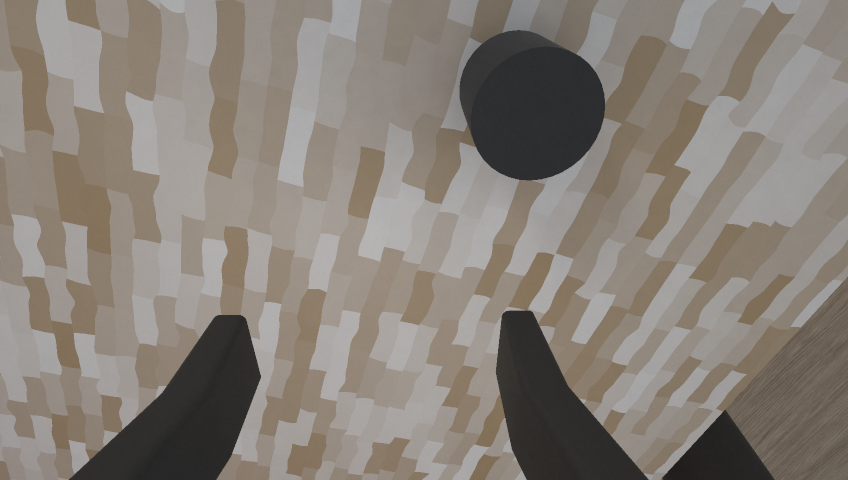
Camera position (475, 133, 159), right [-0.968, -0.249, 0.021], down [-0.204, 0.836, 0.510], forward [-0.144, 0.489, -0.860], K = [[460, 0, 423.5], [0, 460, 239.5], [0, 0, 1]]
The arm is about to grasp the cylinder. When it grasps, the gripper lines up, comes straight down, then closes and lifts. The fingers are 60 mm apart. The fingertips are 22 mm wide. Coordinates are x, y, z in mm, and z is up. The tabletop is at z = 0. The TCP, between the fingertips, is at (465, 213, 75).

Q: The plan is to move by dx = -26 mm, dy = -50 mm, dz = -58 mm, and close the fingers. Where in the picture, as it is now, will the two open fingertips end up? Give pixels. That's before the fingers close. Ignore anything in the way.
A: (406, 110) and (600, 109)

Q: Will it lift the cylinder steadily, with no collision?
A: Yes
